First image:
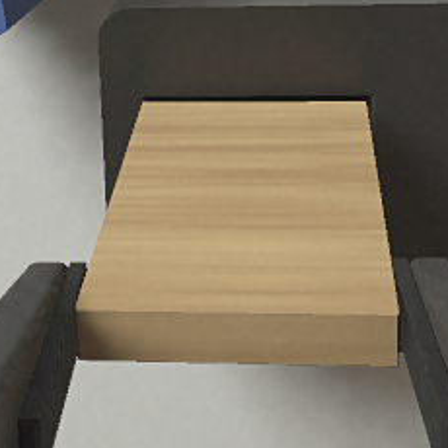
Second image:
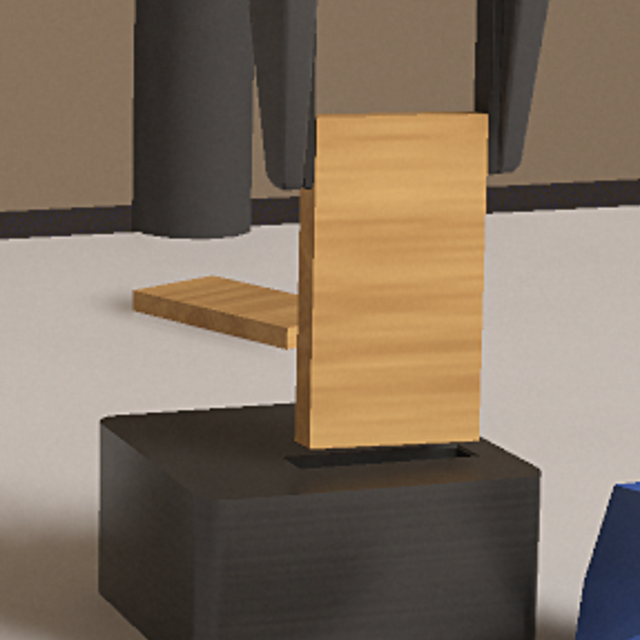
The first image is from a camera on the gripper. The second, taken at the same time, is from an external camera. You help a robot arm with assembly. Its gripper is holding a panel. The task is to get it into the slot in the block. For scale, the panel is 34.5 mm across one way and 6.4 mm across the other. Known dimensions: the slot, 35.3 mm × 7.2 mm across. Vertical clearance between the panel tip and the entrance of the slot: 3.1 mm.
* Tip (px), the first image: x=253, y=120
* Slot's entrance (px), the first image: x=258, y=121
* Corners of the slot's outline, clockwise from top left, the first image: x=146, y=100, x=371, y=98, x=370, y=142, x=148, y=143
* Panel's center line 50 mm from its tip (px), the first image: x=240, y=279
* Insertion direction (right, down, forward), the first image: [0.08, -0.21, 0.97]
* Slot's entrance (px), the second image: x=380, y=456
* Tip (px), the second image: x=386, y=441
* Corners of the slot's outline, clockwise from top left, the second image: x=285, y=457, x=456, y=444, x=475, y=455, x=302, y=468
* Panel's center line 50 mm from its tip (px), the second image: x=393, y=181
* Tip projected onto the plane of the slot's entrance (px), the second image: x=386, y=457
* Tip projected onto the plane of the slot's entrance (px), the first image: x=253, y=114

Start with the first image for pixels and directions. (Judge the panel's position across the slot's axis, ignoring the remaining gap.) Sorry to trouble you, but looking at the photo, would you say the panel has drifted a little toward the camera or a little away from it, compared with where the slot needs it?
toward

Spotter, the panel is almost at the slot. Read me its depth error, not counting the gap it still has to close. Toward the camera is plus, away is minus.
+1.1 mm

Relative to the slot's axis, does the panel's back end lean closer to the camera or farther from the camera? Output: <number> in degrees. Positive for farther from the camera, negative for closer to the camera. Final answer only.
2.9

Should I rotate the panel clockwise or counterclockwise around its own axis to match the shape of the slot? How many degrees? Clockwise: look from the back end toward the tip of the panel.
Clockwise, 0.2°

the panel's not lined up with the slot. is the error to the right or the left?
to the left

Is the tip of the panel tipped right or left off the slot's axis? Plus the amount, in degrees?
Right, 1.4°

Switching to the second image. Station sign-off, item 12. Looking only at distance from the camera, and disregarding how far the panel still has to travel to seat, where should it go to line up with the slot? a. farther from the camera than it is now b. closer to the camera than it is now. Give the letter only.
a

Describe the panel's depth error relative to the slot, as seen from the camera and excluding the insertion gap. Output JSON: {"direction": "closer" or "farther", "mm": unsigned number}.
{"direction": "closer", "mm": 0.7}
